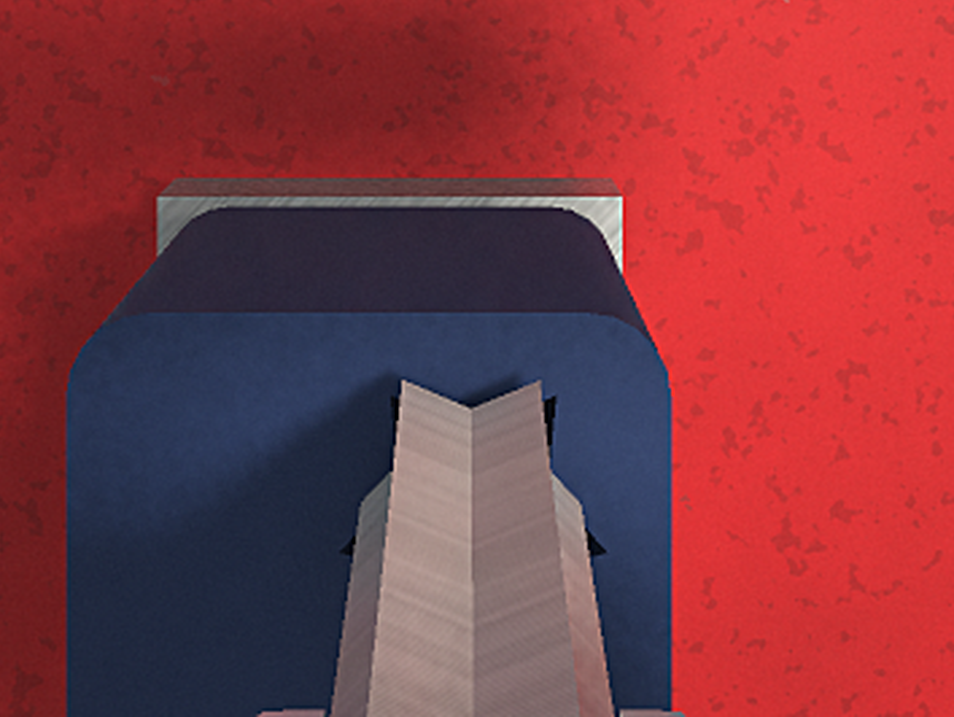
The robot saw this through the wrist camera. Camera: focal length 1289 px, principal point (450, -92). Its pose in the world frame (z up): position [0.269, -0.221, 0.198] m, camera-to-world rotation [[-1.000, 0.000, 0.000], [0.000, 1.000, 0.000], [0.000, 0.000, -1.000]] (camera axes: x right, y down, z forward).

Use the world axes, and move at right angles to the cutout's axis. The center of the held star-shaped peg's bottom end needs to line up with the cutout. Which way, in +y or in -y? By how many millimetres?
+y, 6 mm
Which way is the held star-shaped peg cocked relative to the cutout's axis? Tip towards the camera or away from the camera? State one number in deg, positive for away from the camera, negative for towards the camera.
-6.2
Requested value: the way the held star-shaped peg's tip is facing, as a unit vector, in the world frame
[-0.01, -0.11, -0.99]
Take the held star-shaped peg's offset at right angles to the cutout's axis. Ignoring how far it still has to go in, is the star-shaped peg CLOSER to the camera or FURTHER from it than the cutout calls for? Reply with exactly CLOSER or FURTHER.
CLOSER
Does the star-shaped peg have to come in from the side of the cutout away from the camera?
No
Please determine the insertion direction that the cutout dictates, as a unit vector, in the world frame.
[0.00, 0.00, -1.00]
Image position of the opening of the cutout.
(473, 509)
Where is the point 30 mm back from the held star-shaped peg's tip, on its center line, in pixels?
(472, 673)
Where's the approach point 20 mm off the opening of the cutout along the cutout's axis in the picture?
(477, 613)
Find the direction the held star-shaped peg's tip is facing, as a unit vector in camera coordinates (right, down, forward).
[0.01, -0.11, 0.99]
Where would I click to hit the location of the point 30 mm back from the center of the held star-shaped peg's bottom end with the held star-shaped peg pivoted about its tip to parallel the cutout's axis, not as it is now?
(477, 634)
